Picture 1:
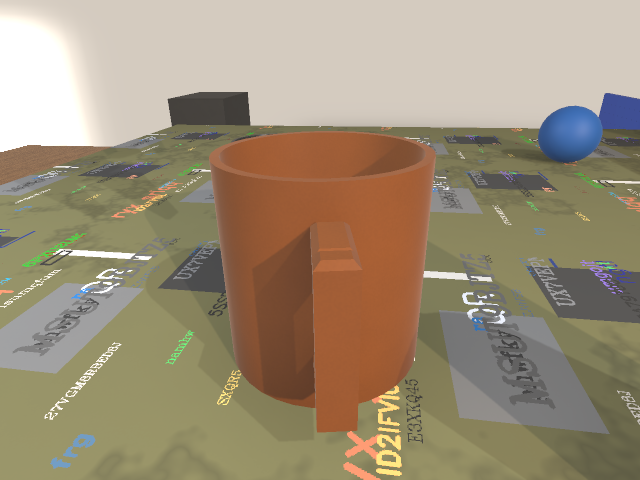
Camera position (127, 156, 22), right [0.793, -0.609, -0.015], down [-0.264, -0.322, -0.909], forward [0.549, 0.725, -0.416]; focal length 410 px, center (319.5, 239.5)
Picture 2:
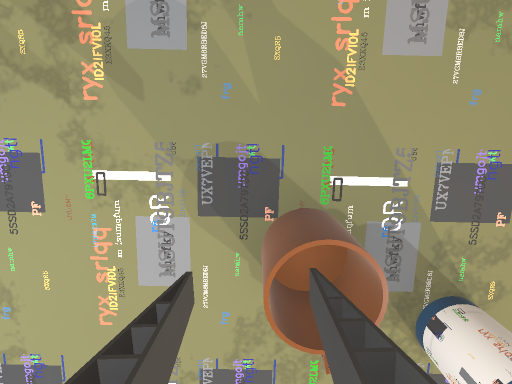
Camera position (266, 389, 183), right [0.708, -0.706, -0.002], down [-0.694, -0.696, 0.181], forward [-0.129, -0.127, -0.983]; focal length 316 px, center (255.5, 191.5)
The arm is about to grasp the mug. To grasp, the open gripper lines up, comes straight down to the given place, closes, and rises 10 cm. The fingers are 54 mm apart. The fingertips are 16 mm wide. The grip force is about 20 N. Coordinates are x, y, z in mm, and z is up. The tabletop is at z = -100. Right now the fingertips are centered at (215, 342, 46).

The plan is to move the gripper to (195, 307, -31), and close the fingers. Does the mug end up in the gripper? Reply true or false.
true
